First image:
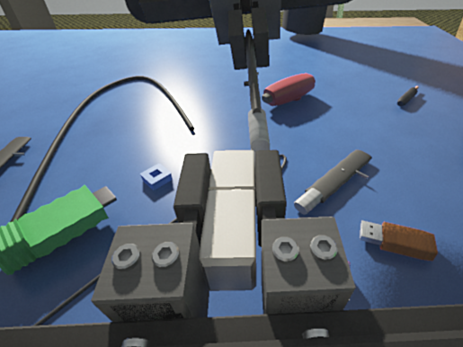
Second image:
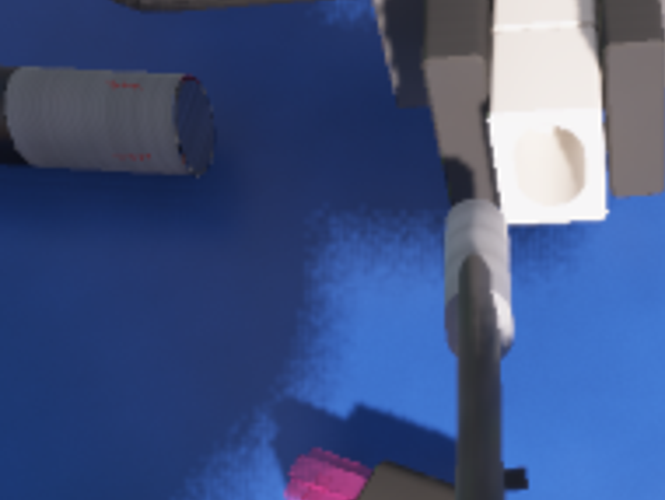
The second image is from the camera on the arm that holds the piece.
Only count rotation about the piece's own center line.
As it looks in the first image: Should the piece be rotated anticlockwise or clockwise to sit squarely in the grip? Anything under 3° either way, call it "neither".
neither
